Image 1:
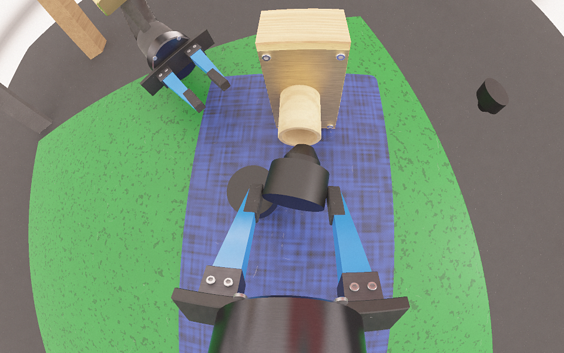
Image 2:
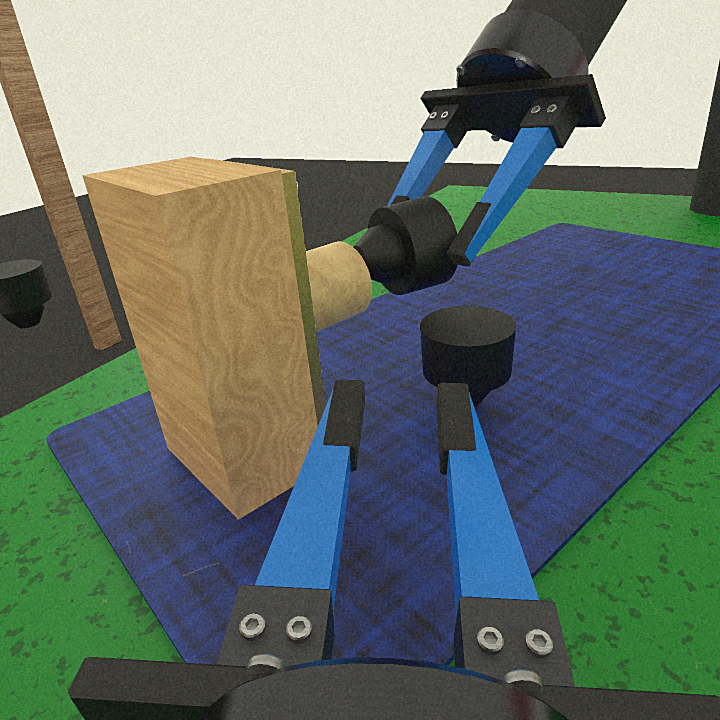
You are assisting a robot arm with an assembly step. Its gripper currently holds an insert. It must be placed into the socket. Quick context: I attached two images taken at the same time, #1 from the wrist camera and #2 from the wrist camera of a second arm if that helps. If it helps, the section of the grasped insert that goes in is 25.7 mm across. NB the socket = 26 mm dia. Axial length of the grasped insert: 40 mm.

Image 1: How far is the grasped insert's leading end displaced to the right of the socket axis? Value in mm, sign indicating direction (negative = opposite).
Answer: 3.8
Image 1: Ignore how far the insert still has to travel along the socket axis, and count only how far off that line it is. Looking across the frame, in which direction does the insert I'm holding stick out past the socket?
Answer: To the right.
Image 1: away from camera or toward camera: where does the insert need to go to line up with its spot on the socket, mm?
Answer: away from camera, 4.1 mm
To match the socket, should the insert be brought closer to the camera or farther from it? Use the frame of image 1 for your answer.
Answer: Farther
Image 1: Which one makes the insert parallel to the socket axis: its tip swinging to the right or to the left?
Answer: Left
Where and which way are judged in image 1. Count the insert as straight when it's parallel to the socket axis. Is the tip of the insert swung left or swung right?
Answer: It's swung right.
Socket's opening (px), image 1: [299, 137]
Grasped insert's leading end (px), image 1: [304, 148]
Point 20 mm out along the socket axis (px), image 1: [299, 163]
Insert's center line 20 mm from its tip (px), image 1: [299, 174]
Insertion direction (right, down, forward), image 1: [0.04, -0.95, 0.30]
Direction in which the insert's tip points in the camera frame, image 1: [0.22, -0.93, 0.28]
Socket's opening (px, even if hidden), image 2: [347, 277]
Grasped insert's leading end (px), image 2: [358, 261]
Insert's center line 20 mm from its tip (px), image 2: [396, 250]
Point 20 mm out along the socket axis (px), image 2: [381, 265]
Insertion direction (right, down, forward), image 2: [-0.74, 0.37, -0.56]
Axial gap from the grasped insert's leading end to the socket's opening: 10.3 mm
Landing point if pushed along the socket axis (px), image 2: [341, 267]
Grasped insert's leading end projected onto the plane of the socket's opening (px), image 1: [304, 135]
